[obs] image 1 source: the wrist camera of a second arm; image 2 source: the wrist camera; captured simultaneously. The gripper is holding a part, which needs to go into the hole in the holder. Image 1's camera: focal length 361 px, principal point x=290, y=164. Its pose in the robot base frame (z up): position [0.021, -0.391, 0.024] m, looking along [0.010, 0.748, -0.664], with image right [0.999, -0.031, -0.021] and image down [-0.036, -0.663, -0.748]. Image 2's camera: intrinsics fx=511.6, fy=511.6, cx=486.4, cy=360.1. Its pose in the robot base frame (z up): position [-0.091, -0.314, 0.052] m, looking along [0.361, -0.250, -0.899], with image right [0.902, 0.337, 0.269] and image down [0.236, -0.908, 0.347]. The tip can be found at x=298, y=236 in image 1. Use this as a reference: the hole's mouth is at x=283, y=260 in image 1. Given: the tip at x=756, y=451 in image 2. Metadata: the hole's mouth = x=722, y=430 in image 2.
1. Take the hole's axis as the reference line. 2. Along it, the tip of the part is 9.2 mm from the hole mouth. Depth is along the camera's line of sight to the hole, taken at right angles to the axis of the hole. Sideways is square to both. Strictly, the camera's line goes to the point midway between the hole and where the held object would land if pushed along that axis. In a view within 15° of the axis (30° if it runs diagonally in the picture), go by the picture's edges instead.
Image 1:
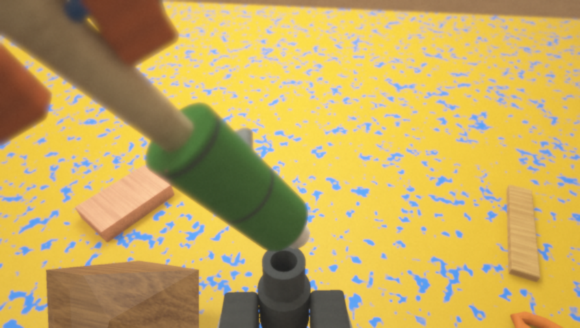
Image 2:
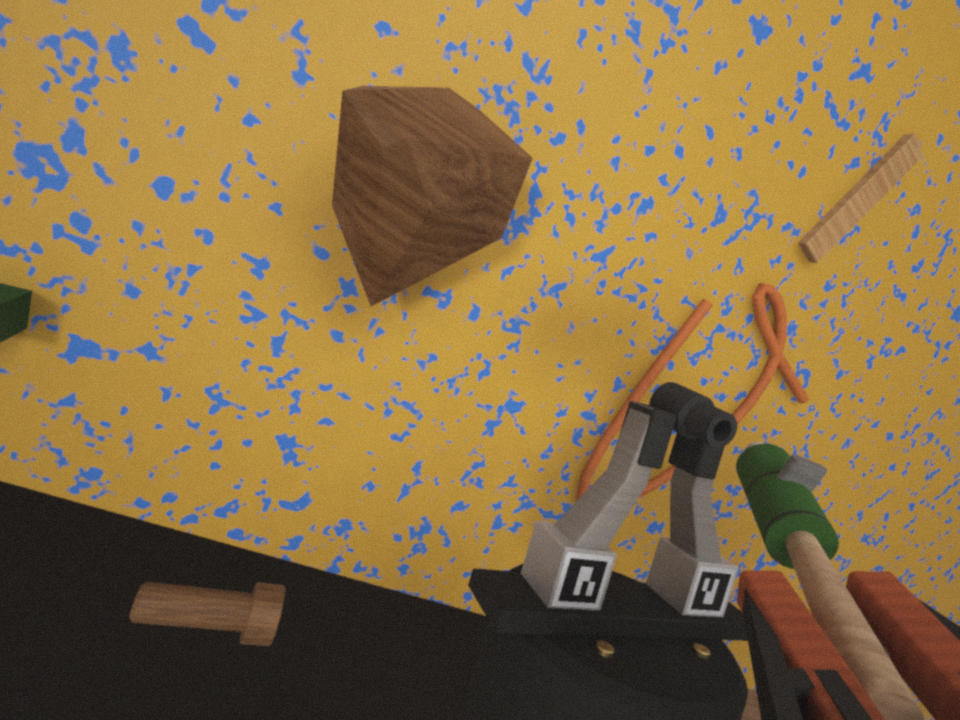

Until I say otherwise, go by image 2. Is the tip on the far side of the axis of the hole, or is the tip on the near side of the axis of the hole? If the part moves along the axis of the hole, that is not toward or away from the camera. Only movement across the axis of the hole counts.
far side
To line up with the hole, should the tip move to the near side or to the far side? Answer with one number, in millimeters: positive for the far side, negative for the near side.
-3.3
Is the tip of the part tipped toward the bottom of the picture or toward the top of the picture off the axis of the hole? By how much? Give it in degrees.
up, 18.4°
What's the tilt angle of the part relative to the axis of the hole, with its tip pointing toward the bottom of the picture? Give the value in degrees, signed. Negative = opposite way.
-18.4
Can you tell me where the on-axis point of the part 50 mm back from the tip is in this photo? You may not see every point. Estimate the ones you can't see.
x=829, y=599
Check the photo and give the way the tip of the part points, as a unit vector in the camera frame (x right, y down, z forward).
[0.25, -0.32, 0.91]
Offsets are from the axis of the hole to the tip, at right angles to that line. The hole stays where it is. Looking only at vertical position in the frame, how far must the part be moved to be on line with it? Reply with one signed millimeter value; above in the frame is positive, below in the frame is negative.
+0.6 mm
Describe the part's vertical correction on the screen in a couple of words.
Move it up
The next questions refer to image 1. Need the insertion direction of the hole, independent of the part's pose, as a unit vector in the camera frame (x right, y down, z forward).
[0.00, 0.81, 0.59]
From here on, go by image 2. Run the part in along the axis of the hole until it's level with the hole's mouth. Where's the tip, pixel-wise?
x=728, y=436
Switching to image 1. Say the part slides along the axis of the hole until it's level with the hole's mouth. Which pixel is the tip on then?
x=297, y=264
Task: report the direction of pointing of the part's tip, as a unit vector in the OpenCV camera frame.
[0.49, 0.53, 0.69]
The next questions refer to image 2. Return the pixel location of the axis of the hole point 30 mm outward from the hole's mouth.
x=827, y=485
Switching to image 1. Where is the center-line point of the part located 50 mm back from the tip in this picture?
x=90, y=63
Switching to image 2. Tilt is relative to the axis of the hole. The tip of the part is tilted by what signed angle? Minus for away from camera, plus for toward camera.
-28.3°
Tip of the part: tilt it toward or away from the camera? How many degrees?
Toward, 28.3°
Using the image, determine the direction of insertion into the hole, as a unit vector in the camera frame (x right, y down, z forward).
[-0.32, -0.26, 0.91]
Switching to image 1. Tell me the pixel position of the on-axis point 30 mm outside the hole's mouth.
x=282, y=151
